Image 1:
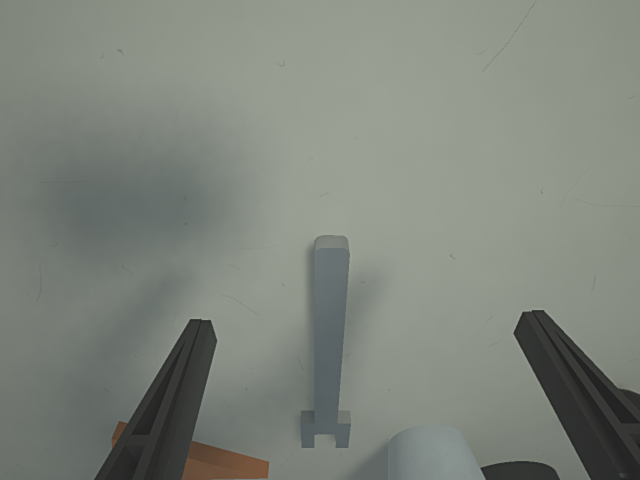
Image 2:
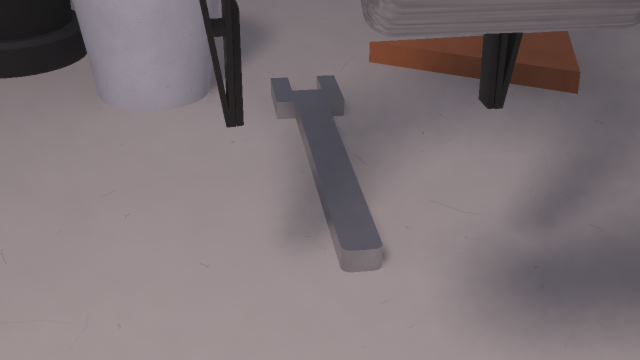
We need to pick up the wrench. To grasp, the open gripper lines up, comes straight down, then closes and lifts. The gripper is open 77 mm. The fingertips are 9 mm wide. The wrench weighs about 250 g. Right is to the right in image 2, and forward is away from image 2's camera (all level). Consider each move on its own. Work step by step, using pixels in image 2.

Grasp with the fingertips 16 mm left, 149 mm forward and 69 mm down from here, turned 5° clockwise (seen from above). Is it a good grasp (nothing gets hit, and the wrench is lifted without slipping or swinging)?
Open fingertips: [237, 132] and [395, 126]
Their height above the table: 6 mm
Way in: clear.
The fingers overlap it by 4 mm from their tips.
Width at the pads: 15 mm
Once gripped, the pads press on it head-on.
Weight: about 250 g
Center of mass: [324, 148], 20 mm horizontally from the middle of where it's gripped
The pads can hold that.
Answer: Yes.

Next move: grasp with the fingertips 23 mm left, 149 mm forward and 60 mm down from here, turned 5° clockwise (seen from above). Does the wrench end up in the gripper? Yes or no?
Open fingertips: [221, 115] and [380, 110]
Their height above the table: 14 mm
Way in: clear.
Between the pads: nothing. They close 5 mm short of it.
Answer: No
